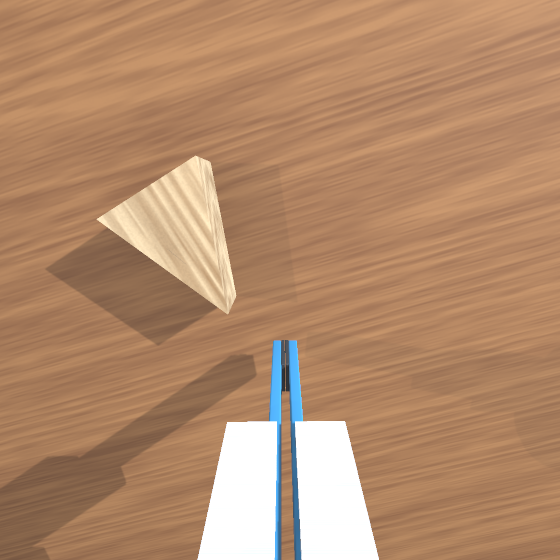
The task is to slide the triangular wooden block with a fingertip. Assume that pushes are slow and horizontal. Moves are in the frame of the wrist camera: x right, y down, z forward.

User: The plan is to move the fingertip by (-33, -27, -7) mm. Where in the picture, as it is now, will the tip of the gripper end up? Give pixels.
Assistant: (203, 288)

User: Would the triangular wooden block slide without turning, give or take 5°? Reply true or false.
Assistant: false
